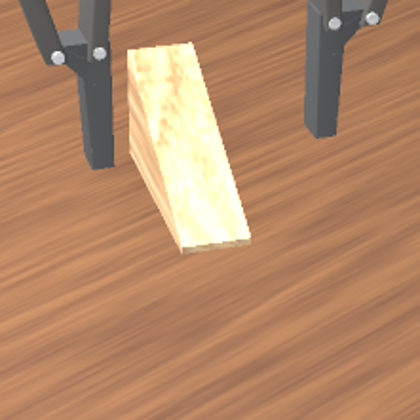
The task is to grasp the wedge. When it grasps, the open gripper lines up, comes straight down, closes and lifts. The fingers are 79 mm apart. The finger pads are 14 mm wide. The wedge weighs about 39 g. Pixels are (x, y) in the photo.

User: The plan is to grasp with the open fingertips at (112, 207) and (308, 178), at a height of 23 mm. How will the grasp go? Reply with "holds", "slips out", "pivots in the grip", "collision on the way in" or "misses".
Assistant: misses
